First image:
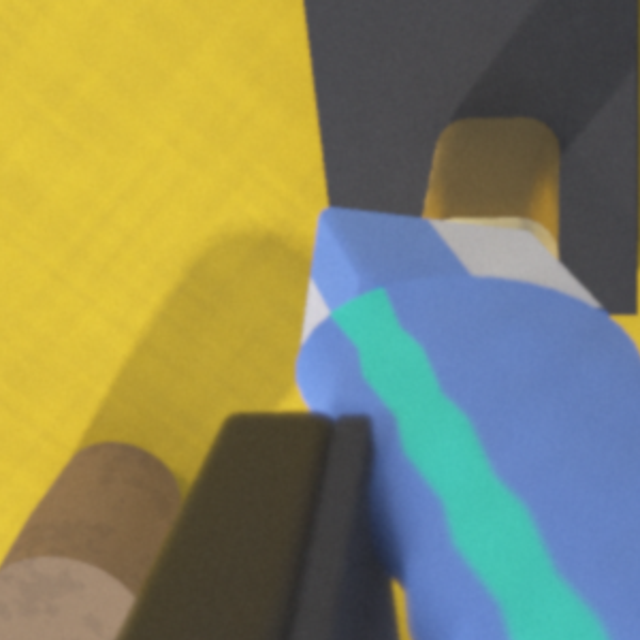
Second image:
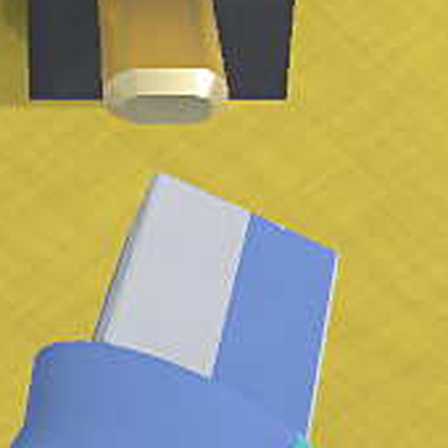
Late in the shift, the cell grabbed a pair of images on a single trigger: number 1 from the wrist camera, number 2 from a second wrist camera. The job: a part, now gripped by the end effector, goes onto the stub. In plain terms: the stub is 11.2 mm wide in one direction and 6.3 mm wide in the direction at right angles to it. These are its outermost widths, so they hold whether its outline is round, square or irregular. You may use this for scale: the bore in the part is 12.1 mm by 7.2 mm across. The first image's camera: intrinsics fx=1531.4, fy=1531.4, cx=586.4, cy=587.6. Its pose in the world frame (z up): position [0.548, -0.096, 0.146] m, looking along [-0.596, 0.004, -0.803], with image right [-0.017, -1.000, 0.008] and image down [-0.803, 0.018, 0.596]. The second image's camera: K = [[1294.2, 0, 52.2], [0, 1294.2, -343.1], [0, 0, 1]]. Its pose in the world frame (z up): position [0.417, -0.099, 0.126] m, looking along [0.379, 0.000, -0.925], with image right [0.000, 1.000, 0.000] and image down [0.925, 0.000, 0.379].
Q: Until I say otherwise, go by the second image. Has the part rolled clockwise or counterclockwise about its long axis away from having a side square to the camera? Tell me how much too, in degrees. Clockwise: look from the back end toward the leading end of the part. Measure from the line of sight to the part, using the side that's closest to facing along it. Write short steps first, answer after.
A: Across its leading end, its midline runs from (139, 207) to (319, 290)
Square to the camera, that would run from (136, 215) to (323, 281)
So it's rolled about 8° clockwise
Final answer: Clockwise, 8°
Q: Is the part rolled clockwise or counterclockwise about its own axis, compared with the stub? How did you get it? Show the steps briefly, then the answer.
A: Across its leading end, its midline runs from (139, 207) to (319, 290)
Matched to the stub, that would run from (135, 223) to (324, 274)
So it's rolled about 15° clockwise
Final answer: Clockwise
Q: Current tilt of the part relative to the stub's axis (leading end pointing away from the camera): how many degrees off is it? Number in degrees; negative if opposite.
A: -2
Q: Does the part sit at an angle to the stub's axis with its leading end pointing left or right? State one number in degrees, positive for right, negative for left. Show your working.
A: Leading end at (228, 248)
10 mm back along its center line: (200, 357)
If it were straight, that would be at (245, 356)
The difference has a component of 44.4 px left
At about 13.54 px/mm, that's 44.4 / 13.54 = 3.3 mm
Its back end leans asin(3.3 / 10) = 19° that way, so its leading end points right
Final answer: 19
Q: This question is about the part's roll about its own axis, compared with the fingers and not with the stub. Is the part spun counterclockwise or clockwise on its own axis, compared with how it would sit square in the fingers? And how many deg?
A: Clockwise, 14°
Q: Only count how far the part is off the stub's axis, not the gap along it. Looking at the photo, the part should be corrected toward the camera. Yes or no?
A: Yes
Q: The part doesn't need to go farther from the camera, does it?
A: No, it doesn't.
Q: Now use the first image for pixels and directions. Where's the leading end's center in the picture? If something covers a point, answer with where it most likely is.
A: (418, 291)
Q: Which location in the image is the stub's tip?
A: (486, 264)
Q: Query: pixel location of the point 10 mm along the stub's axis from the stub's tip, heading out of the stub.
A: (480, 323)
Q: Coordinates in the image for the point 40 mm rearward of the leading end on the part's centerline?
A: (610, 567)
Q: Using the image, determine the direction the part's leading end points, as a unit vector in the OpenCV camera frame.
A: [-0.33, -0.50, 0.80]
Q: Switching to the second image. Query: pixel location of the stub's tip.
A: (167, 109)
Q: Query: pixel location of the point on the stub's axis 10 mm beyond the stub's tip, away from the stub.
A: (177, 195)
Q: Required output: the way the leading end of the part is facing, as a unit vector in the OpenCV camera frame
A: [0.32, -0.43, 0.85]
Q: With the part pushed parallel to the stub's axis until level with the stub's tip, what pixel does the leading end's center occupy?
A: (211, 141)
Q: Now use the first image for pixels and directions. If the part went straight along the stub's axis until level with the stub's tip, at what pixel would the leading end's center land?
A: (430, 222)
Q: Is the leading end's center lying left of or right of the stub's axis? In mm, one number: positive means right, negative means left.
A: -4.7
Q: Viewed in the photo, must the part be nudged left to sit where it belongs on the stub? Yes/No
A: No
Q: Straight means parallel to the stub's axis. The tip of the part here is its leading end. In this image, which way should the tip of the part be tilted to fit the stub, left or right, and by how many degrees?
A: Right, 17 degrees
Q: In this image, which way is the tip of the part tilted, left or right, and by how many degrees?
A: Left, 17 degrees
